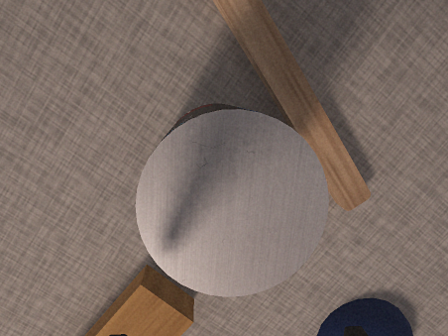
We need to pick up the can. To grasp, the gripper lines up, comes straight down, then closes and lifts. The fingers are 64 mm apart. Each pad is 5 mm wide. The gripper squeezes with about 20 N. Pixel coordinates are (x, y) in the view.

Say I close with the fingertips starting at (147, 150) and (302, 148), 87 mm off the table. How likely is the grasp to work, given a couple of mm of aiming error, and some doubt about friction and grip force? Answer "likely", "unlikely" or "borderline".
borderline
